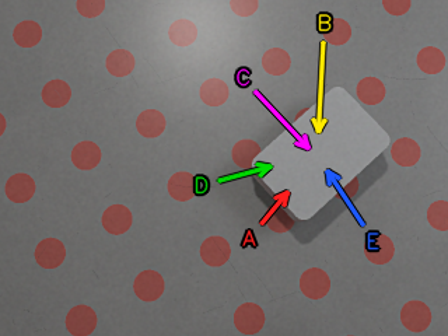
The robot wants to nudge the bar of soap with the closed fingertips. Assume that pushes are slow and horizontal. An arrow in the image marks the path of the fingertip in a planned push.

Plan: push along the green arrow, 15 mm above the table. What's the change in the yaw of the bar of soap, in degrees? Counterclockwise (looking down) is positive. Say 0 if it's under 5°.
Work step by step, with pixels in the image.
The push goes from (219, 180) to (269, 166).
In the image, it goes mostly right.
The center of mass is at (318, 155).
The push's line passes through the center of mass.
Pushing right, through the center of mass, slides it with almost no turn.
Answer: 0
